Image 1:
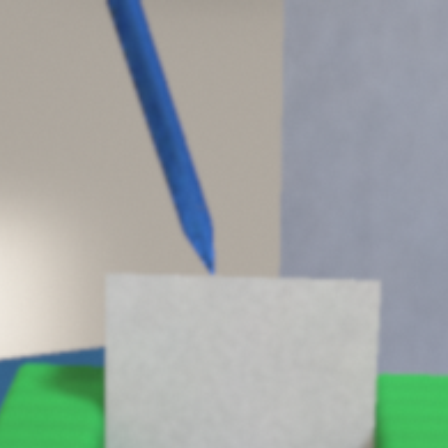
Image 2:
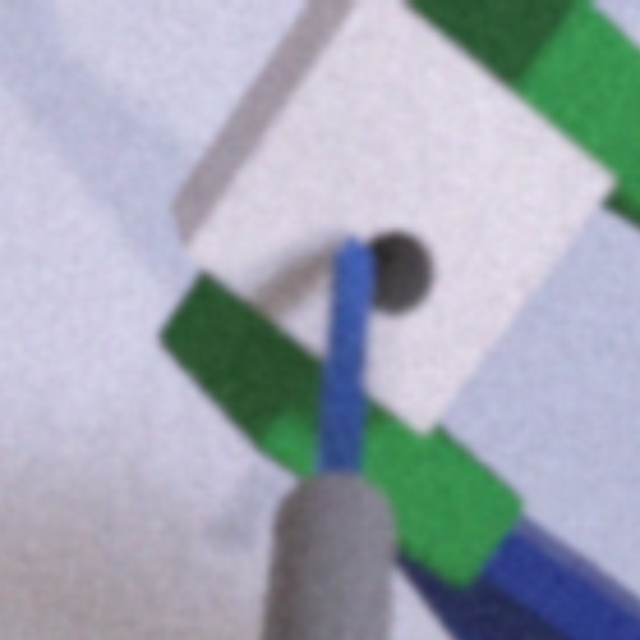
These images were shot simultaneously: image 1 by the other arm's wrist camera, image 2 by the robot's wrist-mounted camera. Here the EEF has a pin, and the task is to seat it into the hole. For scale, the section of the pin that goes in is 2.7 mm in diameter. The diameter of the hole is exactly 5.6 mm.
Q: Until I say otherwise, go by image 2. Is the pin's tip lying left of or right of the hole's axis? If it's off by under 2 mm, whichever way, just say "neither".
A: Left
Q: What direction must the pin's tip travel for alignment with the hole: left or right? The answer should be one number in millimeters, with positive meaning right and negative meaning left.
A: 3
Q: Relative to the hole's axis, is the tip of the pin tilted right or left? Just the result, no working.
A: Right
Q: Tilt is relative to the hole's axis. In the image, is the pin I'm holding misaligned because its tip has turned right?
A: Yes
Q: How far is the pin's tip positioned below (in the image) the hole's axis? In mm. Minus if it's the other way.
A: -2
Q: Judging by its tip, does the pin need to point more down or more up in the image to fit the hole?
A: down
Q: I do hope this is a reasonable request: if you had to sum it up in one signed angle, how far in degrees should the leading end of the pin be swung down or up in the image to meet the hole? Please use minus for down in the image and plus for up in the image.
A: -19°
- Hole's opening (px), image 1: (206, 276)
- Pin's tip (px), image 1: (213, 274)
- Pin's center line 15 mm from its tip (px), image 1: (153, 92)
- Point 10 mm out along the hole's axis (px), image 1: (209, 147)
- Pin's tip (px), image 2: (354, 236)
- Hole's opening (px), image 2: (393, 273)
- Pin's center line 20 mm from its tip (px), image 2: (344, 377)
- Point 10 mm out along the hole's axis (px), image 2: (410, 288)
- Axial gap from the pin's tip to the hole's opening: 0 mm
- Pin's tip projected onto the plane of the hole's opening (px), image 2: (354, 236)
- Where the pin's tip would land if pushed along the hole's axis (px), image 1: (213, 276)
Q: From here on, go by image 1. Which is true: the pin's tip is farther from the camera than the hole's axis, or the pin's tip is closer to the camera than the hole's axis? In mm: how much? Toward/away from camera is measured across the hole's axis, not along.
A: 4 mm farther
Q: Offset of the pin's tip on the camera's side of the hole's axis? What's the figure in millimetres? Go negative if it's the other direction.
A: -4
